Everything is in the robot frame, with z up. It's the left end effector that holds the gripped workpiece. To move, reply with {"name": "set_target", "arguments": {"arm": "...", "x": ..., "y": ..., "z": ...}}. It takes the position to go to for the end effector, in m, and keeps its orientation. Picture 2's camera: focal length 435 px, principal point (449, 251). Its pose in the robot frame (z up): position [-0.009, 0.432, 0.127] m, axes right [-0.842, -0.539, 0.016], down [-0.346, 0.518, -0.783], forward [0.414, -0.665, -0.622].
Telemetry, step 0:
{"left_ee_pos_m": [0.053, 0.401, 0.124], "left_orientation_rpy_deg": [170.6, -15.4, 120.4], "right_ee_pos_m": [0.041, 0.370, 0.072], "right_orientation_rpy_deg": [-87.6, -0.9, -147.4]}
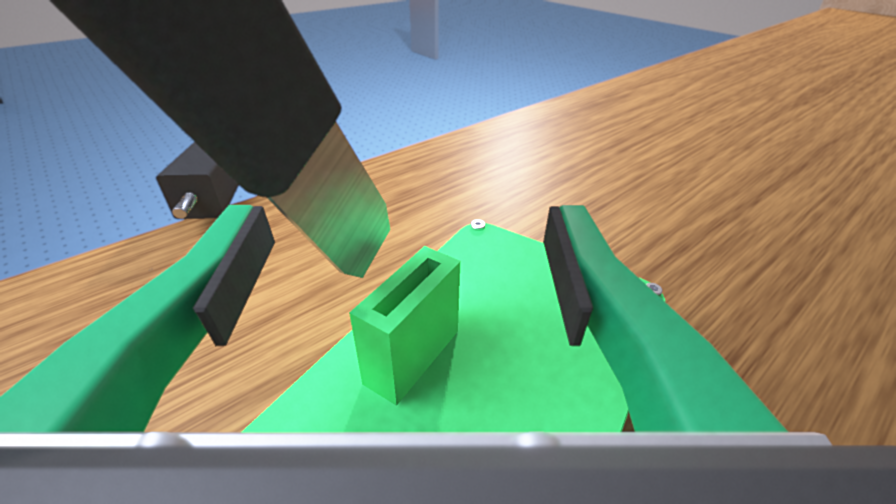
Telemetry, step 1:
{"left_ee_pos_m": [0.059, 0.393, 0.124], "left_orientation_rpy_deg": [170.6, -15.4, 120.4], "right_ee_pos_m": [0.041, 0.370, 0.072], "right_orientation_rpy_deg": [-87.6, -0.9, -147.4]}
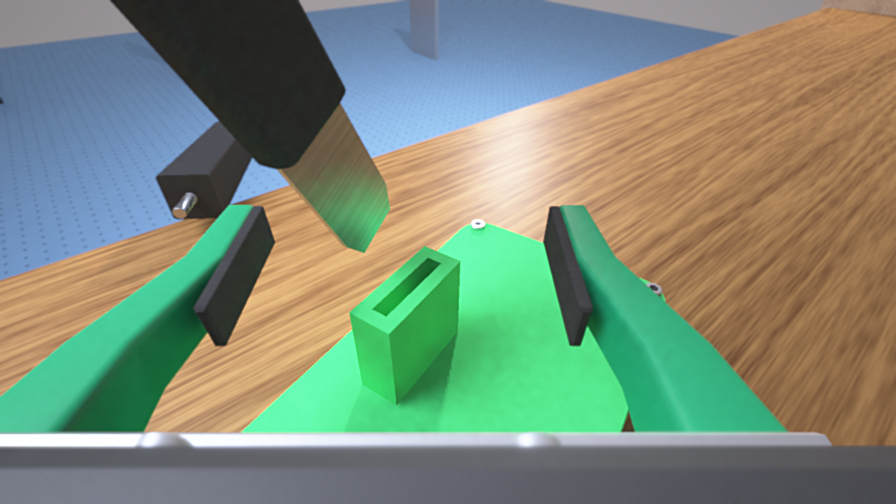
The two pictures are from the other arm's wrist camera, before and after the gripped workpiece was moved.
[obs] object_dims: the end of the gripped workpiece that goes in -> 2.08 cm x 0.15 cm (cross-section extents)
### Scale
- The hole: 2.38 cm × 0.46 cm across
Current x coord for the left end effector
0.059
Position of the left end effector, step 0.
[0.053, 0.401, 0.124]
